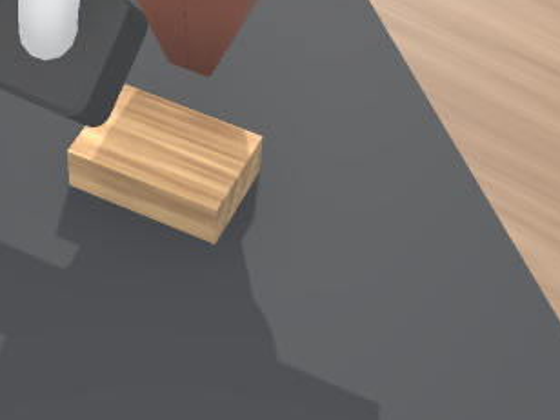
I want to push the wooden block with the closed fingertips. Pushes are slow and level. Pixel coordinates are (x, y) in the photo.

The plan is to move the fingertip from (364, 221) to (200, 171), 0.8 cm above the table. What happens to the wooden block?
It slides along with almost no turn.

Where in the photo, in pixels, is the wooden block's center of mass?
(165, 160)

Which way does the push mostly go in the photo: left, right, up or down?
left
